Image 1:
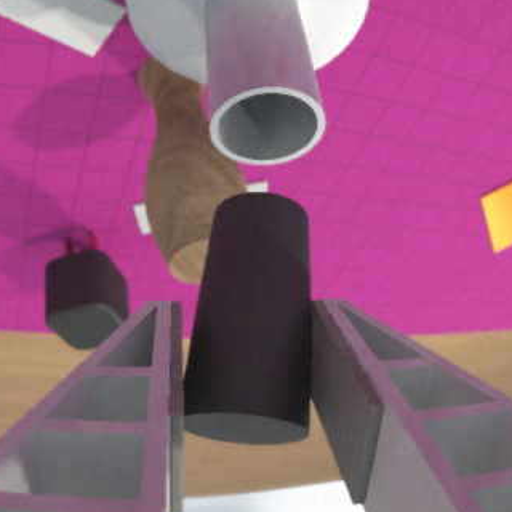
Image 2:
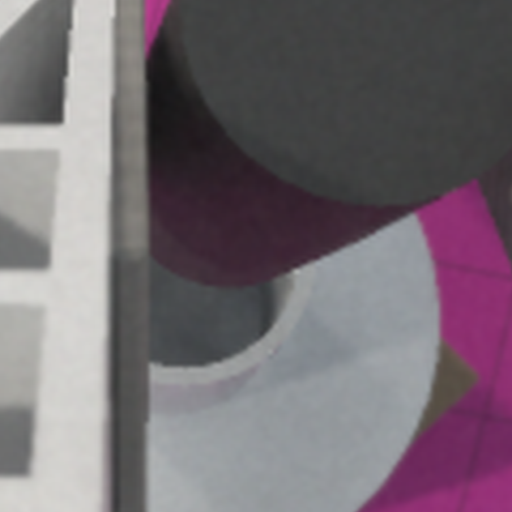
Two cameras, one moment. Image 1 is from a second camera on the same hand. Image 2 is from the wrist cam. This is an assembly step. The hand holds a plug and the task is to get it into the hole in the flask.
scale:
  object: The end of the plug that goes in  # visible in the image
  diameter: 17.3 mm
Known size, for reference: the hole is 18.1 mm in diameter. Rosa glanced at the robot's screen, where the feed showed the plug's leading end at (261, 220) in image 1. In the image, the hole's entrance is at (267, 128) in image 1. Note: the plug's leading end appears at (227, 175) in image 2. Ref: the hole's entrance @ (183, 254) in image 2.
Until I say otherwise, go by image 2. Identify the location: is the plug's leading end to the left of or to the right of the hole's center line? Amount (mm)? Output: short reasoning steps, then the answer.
Tip at (227, 175), hole at (183, 254)
Gap along the axis ≈ 17.8 mm
Pushed straight in, it lands at (214, 224)
Its miss has a component of 31.4 px to the right
Scale that way ≈ 12.8 px/mm
Offset = 31.4 / 12.8 = 2.5 mm
=> 2.5 mm right

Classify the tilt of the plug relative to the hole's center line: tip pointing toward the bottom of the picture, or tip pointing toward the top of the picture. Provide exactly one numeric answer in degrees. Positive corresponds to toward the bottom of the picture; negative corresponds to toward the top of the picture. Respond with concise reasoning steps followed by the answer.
Tip at (227, 175)
30 mm back along its center line: (345, 45)
If it were straight, that would be at (262, 43)
The difference has a component of 1.7 px toward the bottom of the picture
At about 19.09 px/mm, that's 1.7 / 19.09 = 0.1 mm
Its back end leans asin(0.1 / 30) = 0° that way
=> 0

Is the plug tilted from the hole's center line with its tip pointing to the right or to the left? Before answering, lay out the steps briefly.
Tip at (227, 175)
30 mm back along its center line: (345, 45)
If it were straight, that would be at (262, 43)
The difference has a component of 83.6 px to the right
At about 20.0 px/mm, that's 83.6 / 20.0 = 4.2 mm
Its back end leans asin(4.2 / 30) = 8° that way, so its tip points to the left
=> left

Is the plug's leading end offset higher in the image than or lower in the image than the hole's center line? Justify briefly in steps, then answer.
Tip at (227, 175), hole at (183, 254)
Gap along the axis ≈ 17.8 mm
Pushed straight in, it lands at (214, 224)
Its miss has a component of 29.6 px toward the top of the picture
Scale that way ≈ 12.36 px/mm
Offset = 29.6 / 12.36 = 2.4 mm
=> higher
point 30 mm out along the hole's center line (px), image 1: (285, 279)
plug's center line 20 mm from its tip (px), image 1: (252, 333)
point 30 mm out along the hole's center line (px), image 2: (199, 170)
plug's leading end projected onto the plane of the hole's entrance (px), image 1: (253, 137)
